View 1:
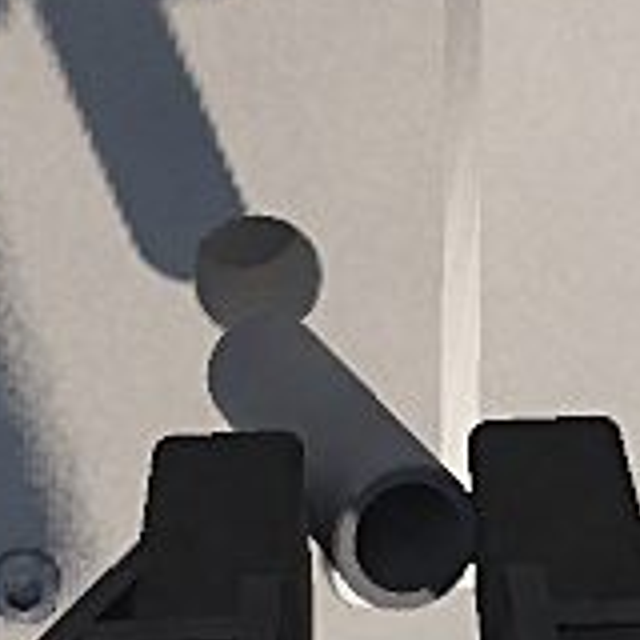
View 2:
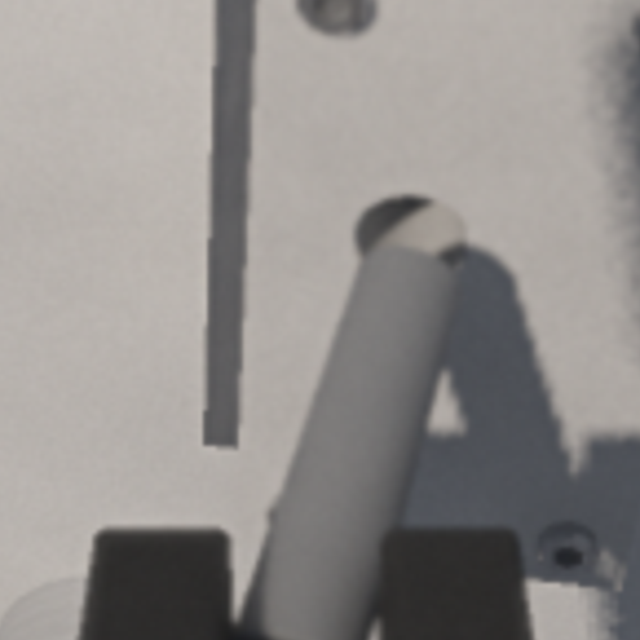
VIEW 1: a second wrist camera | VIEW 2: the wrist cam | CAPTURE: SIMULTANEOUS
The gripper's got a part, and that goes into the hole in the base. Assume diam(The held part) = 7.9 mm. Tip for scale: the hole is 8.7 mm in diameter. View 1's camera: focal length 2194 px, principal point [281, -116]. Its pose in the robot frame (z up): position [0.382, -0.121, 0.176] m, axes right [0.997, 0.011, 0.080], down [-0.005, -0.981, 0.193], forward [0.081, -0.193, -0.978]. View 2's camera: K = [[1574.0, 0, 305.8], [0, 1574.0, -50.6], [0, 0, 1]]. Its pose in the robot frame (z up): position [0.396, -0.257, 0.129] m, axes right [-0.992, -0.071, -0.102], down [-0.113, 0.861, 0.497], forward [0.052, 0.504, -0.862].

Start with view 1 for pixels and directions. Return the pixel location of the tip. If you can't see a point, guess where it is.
[266, 371]
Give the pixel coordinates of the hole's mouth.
[256, 276]
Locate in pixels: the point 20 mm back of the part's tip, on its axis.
[352, 472]
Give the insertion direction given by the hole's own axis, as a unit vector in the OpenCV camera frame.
[-0.08, -0.19, 0.98]
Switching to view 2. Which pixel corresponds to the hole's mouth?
[411, 241]
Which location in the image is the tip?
[409, 284]
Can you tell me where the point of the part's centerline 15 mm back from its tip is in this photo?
[357, 454]
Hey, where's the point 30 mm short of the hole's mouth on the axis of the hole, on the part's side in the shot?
[389, 560]
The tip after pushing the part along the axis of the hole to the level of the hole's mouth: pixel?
[414, 209]
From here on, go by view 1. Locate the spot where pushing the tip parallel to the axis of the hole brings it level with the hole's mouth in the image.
[257, 320]
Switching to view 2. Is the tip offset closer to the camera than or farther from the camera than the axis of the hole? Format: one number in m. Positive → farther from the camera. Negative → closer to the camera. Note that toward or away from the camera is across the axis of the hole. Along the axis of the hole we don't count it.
-0.0032
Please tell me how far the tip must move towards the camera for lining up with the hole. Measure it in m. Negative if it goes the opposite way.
-0.0032
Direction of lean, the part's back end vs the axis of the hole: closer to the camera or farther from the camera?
Farther
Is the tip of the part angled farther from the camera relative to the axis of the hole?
No
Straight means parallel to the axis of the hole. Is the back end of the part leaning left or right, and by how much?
Left, 10.1°
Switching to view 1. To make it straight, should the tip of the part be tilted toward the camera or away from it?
The tip should be tilted 5.3° toward the camera.
